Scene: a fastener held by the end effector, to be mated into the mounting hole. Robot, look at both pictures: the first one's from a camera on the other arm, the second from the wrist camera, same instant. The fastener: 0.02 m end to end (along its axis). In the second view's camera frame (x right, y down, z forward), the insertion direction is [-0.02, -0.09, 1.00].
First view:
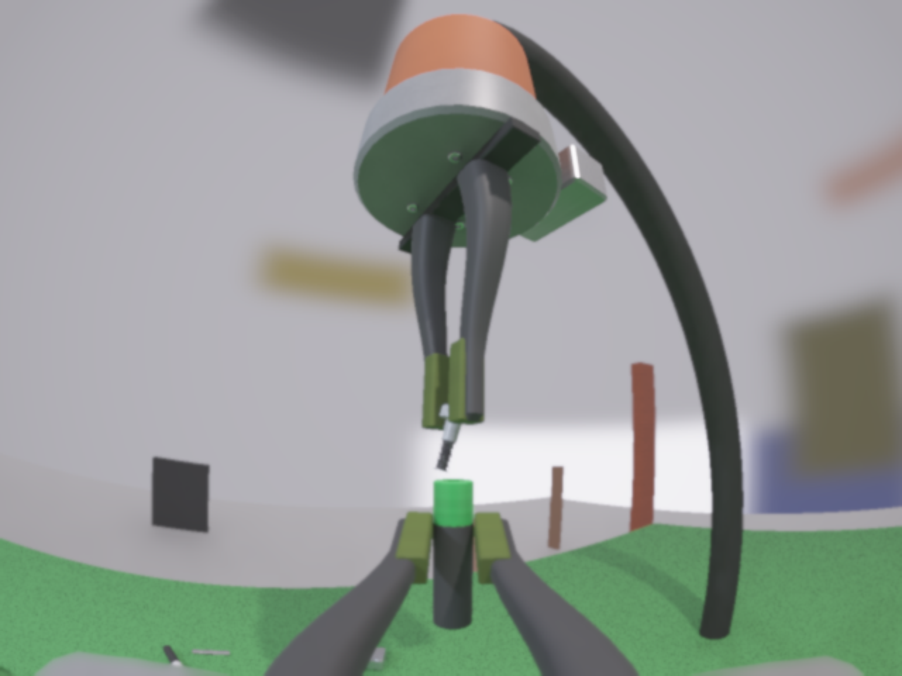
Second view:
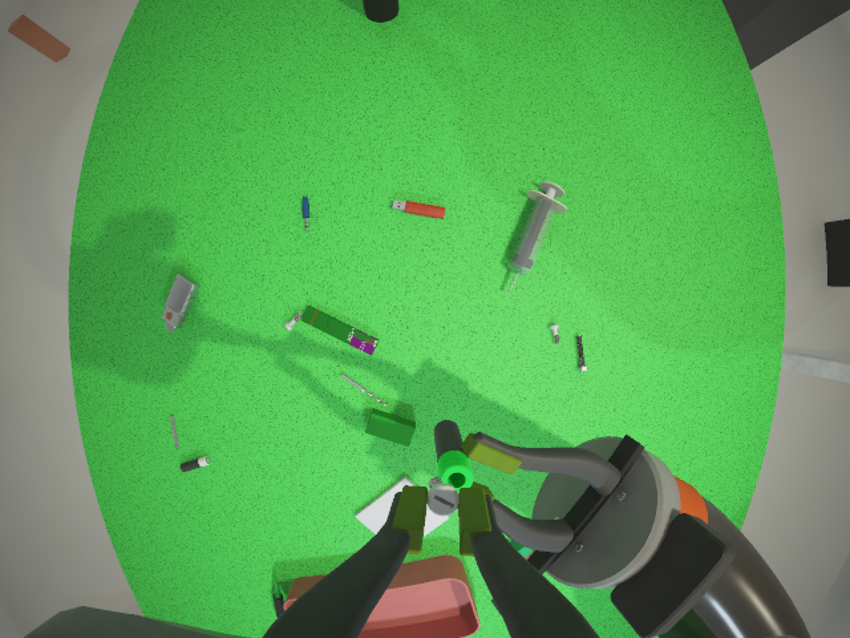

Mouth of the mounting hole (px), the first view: (453, 480)
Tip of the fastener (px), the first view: (440, 470)
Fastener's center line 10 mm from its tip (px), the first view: (449, 439)
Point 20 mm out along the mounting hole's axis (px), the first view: (453, 410)
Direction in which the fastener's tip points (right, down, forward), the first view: [-0.26, 0.91, -0.31]
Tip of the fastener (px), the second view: (435, 484)
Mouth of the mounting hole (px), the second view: (456, 480)
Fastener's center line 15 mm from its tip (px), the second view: (441, 496)
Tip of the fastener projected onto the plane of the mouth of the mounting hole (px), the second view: (435, 480)
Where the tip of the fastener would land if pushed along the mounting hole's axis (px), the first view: (440, 477)
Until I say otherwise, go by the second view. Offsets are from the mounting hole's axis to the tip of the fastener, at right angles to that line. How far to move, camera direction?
1 mm away from the camera.
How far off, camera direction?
1 mm too close to the camera.
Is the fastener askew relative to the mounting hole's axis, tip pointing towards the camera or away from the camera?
Away
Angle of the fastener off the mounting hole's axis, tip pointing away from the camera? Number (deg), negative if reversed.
14
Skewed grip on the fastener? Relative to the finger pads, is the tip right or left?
Left
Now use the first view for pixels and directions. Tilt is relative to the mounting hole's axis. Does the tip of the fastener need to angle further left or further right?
Further right
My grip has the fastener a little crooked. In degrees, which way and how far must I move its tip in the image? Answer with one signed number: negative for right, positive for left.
-15°
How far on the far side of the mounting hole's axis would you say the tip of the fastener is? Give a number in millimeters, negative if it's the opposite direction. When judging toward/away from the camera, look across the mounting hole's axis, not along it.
6
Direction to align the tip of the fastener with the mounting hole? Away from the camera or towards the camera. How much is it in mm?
Towards, 6 mm
